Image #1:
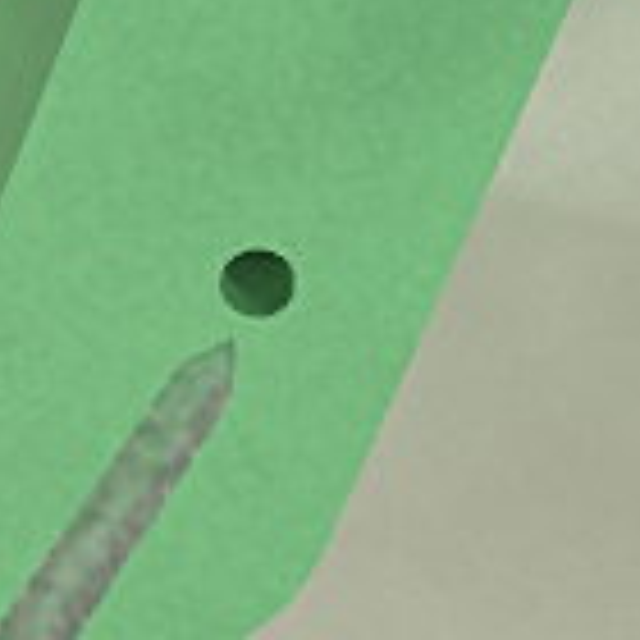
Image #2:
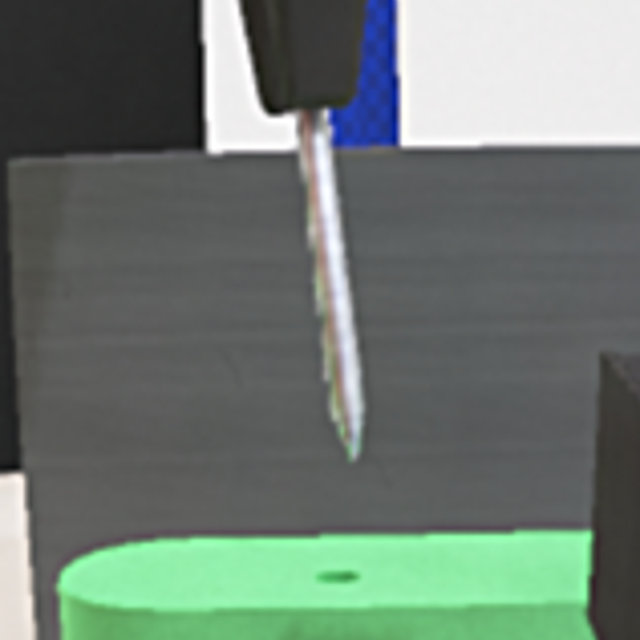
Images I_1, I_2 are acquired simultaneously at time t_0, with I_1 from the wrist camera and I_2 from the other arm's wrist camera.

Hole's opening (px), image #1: (257, 283)
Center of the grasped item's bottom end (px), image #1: (232, 342)
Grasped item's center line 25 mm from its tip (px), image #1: (49, 615)
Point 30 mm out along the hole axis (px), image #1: (288, 622)
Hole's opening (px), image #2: (337, 577)
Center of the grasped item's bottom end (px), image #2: (353, 459)
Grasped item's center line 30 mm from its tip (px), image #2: (314, 147)
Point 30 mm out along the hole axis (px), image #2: (328, 241)
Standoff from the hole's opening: 10.3 mm
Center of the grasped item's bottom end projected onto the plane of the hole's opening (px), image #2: (356, 569)
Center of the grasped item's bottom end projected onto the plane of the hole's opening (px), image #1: (225, 243)

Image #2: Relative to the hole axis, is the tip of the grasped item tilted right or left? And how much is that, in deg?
Right, 6 deg

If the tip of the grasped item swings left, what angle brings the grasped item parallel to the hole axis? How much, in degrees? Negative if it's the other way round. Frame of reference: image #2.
+6

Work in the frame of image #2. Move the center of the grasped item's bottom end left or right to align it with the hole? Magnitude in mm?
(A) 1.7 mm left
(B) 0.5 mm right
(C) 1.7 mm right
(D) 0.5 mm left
A

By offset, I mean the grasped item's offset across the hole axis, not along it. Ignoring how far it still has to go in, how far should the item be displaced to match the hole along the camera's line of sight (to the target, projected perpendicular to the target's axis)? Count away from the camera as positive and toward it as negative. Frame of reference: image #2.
-2.5 mm

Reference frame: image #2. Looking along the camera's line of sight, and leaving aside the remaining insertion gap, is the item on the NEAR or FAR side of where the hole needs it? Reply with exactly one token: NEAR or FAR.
FAR

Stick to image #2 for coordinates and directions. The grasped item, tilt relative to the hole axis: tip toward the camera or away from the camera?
Toward

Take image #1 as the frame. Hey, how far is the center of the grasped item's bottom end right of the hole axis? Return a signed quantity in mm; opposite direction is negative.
-1.6

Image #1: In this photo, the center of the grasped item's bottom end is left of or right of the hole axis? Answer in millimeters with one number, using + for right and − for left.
-1.6

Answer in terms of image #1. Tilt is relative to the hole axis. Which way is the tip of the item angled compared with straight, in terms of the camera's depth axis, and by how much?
Away from the camera, 3°

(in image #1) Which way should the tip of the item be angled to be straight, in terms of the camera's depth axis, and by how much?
Toward the camera, 3°
